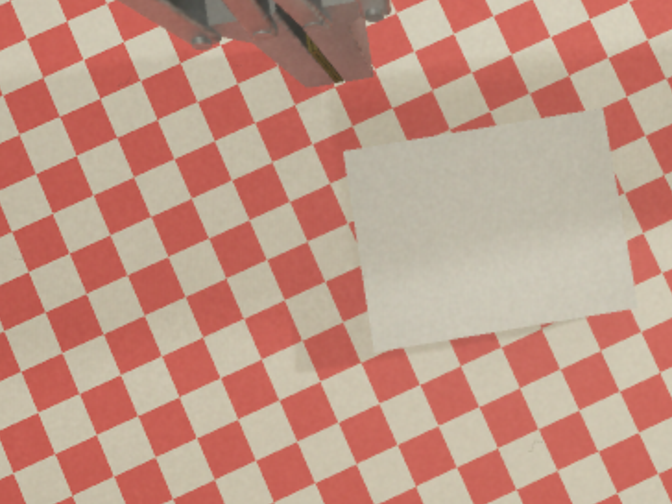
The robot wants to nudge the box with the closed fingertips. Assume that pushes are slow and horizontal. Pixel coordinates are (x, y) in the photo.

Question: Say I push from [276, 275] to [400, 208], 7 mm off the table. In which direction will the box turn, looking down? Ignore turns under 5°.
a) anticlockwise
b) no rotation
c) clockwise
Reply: c
